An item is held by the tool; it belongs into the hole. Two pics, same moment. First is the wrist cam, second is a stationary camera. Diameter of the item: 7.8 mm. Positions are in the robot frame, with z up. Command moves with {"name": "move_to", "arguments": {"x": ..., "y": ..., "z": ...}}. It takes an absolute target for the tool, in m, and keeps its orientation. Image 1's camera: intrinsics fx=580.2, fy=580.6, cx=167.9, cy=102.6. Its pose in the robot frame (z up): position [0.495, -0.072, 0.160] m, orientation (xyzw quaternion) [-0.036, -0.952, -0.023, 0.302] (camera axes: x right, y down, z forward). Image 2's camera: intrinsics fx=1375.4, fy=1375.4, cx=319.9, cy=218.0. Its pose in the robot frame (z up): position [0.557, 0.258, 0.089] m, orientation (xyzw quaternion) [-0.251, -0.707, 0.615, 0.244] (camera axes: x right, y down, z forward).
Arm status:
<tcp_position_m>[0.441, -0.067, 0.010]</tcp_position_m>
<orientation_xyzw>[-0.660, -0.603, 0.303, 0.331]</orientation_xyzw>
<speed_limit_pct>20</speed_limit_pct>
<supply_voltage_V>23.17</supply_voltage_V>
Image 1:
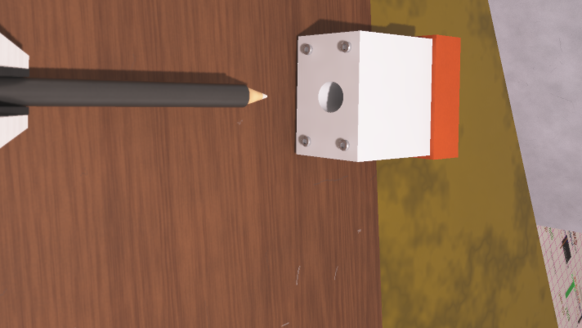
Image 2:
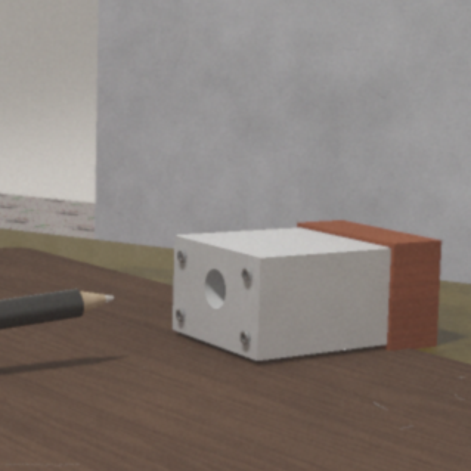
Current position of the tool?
[0.441, -0.067, 0.010]
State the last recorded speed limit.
20%
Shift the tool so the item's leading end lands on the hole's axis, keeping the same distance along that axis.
{"name": "move_to", "arguments": {"x": 0.441, "y": -0.067, "z": 0.010}}
